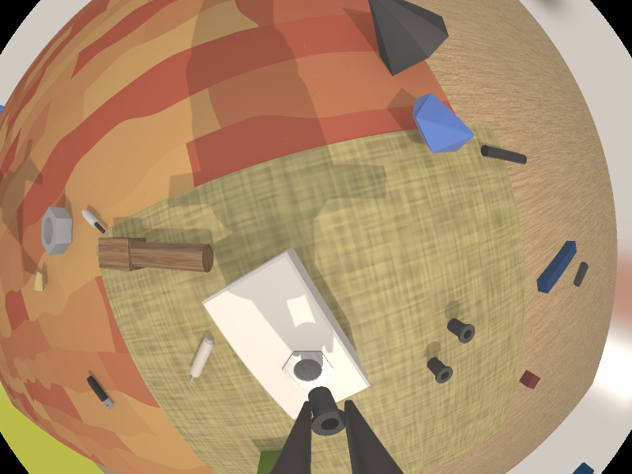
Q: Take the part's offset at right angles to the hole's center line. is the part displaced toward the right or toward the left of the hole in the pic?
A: toward the right
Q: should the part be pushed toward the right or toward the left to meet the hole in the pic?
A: toward the left
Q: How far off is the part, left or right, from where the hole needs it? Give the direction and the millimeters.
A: 5 mm right
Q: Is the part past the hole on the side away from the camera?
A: Yes
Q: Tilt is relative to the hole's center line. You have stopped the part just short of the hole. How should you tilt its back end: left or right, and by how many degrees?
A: Left, 9°
